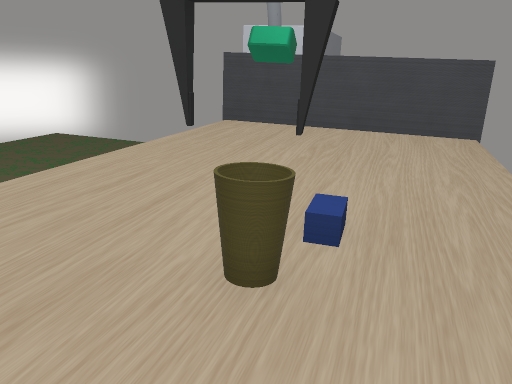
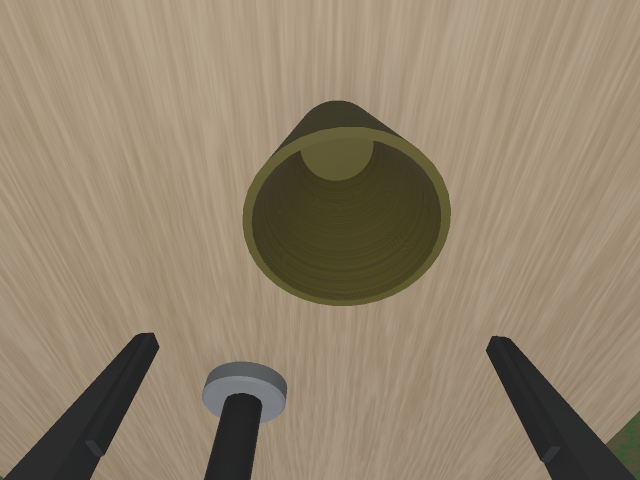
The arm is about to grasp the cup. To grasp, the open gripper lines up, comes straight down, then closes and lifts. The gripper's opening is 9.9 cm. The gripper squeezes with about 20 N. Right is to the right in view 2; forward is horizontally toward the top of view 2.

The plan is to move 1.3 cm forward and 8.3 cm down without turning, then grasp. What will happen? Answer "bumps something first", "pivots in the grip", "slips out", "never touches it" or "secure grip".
secure grip
